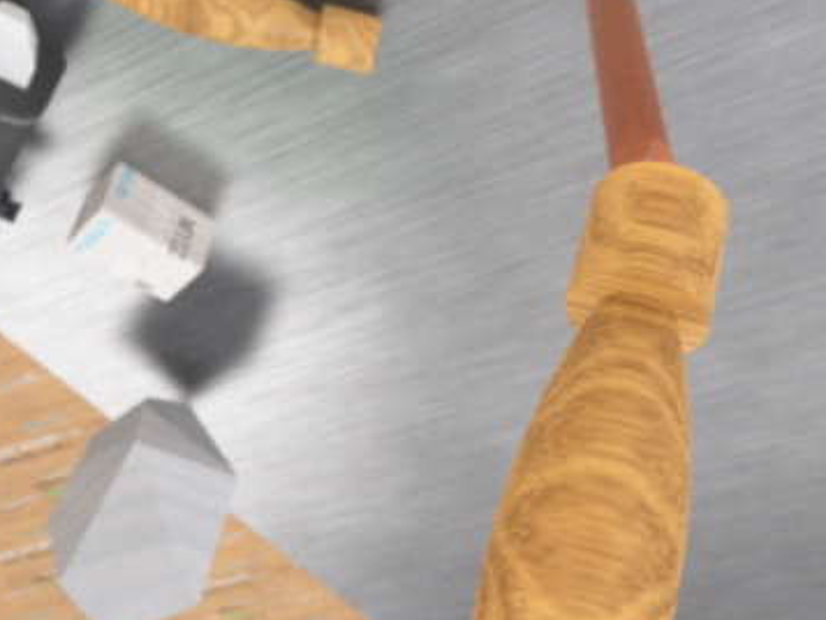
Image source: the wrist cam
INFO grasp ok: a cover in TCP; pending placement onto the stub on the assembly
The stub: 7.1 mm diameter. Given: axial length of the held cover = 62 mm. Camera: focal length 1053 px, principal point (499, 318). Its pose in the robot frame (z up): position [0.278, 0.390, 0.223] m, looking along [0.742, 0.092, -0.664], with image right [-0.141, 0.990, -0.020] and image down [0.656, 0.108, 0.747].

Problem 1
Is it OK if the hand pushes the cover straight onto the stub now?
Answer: No. Swing the cover's rear end 17° right and 11° closer to the camera, pivoting on its leading end. Move the cover 1.0 mm left and 2.5 mm farther from the camera. Then guide it straight on.
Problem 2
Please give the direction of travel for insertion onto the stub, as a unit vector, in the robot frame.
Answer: [0.14, 0.00, -0.99]
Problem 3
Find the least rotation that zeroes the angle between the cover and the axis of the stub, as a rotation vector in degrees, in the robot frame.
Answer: [-12, -17, -2]
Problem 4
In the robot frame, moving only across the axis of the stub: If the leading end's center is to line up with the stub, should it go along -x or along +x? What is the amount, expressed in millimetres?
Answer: +x, 2.7 mm
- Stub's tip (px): (641, 165)
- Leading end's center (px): (659, 207)
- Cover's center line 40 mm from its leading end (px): (577, 587)
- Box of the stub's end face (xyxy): [609, 137, 673, 192]
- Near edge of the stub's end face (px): (636, 138)
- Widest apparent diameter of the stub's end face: 65 px
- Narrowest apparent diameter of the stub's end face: 54 px
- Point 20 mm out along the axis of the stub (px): (663, 279)
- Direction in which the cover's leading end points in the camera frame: [0.24, -0.80, 0.54]
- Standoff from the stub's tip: 11.9 mm
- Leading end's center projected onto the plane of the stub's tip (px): (646, 144)
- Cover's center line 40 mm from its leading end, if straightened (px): (725, 530)
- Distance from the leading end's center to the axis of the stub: 2.7 mm
